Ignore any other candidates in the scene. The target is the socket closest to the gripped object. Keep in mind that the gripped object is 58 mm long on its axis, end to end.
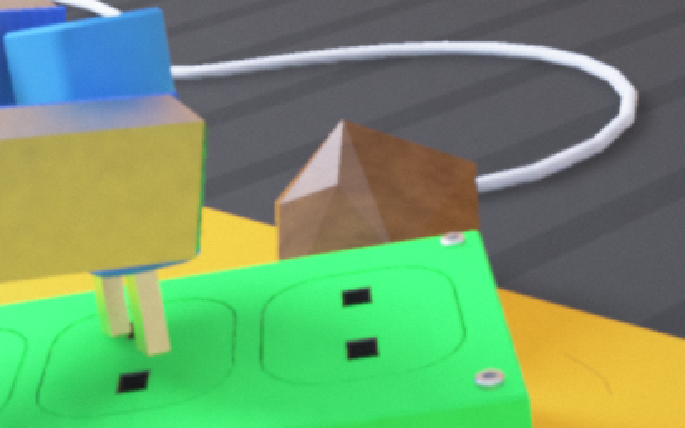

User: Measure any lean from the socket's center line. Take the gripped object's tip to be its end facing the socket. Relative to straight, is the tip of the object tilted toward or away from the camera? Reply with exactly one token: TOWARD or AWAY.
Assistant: TOWARD

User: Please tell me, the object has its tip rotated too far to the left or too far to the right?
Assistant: Too far to the left.

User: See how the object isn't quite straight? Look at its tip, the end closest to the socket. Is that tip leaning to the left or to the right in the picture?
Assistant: Left

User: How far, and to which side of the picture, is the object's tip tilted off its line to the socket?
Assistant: 3° to the left

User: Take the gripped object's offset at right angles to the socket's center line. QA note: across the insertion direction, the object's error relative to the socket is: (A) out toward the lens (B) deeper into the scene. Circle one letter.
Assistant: A
